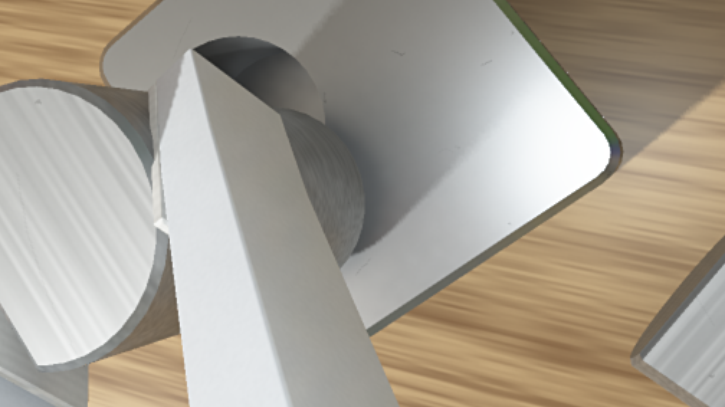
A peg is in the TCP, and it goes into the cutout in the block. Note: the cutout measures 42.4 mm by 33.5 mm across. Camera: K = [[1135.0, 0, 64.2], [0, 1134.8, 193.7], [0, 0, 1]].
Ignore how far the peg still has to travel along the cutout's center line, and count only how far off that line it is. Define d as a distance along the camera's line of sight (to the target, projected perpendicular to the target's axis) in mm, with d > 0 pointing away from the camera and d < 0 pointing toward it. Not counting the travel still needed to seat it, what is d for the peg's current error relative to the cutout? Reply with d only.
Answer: -12
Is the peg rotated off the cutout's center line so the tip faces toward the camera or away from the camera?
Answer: toward
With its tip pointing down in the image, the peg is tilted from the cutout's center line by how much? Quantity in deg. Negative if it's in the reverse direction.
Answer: +1
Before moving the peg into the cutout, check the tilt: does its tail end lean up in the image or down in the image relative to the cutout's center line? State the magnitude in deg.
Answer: up, 1°
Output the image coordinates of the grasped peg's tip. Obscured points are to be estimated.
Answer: x=270, y=202
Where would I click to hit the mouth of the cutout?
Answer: x=233, y=128
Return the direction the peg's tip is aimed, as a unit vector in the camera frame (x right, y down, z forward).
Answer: [0.49, -0.03, 0.87]
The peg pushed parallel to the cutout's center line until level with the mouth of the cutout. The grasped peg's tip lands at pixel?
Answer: x=285, y=200
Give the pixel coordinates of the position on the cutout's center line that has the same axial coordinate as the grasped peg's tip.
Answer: x=217, y=128
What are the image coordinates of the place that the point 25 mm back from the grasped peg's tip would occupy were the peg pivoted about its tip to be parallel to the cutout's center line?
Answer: x=234, y=208
